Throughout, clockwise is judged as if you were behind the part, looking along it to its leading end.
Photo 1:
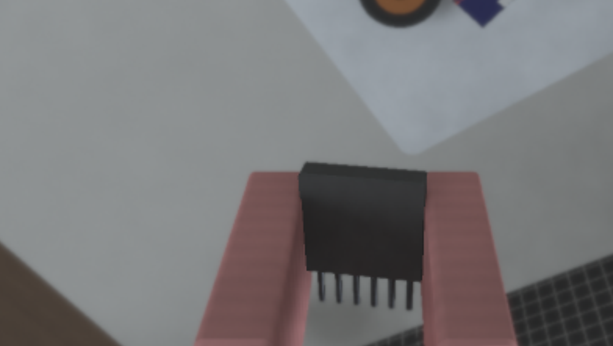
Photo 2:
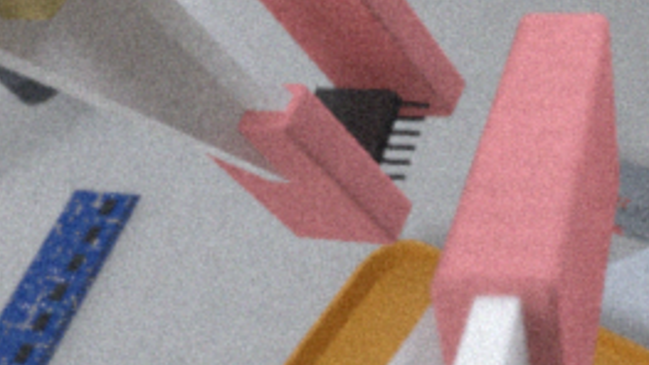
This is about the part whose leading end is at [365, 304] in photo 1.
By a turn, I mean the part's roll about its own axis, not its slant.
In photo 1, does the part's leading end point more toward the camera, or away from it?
Away

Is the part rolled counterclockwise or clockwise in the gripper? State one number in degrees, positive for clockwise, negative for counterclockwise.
9
